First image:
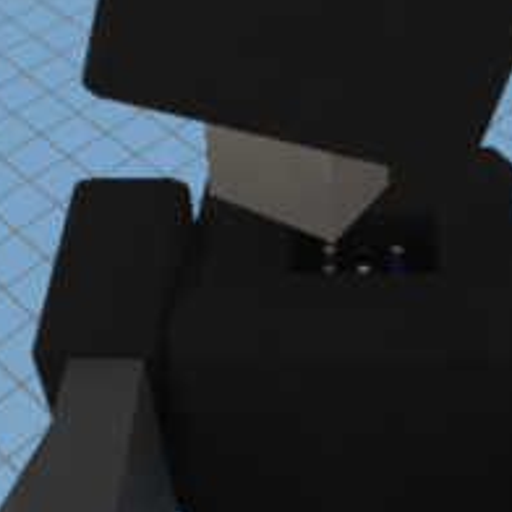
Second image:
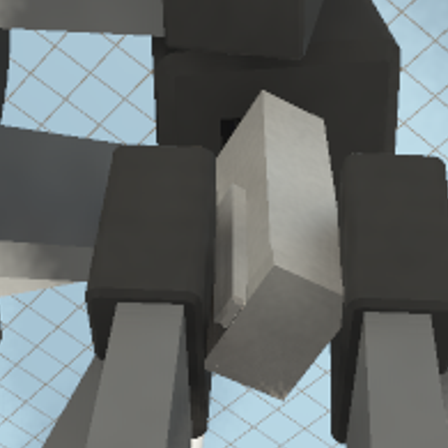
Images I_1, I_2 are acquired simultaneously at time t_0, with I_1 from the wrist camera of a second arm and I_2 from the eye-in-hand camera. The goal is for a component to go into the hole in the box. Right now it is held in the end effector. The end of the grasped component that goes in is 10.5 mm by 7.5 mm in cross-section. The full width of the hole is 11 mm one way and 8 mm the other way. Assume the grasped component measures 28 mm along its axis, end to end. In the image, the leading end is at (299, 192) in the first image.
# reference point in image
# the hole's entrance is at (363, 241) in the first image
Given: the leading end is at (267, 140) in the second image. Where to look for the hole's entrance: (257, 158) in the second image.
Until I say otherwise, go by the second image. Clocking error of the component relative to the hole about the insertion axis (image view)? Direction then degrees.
CW 30 deg

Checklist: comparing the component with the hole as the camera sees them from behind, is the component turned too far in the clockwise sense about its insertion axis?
Yes

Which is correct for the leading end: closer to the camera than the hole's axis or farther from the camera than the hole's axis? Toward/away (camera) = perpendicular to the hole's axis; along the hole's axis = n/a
Closer

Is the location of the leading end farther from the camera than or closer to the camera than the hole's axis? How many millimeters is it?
4.4 mm closer

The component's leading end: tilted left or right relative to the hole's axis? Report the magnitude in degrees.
7° right

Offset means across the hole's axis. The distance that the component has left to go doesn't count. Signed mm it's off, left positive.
-1.6 mm

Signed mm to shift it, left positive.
1.6 mm

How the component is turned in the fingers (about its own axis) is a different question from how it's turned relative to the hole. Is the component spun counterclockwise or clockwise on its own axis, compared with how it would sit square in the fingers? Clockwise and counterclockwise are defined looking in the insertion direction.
Clockwise

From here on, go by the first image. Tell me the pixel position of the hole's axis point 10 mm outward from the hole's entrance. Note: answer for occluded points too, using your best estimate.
(363, 117)

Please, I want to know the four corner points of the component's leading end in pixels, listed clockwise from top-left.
(209, 196), (268, 145), (388, 188), (333, 245)

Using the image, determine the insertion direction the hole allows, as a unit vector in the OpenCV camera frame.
[0.00, 0.94, 0.33]

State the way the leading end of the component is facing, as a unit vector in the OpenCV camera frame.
[-0.01, 0.90, 0.44]

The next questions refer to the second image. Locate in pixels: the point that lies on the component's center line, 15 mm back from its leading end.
(272, 229)

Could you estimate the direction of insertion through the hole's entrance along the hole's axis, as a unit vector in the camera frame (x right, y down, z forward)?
[-0.16, -0.41, 0.90]

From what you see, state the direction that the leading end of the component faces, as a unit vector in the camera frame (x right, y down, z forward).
[-0.04, -0.42, 0.91]

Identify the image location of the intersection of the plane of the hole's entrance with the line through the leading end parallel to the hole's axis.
(262, 122)

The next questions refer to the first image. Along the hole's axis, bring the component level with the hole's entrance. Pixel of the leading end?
(300, 236)
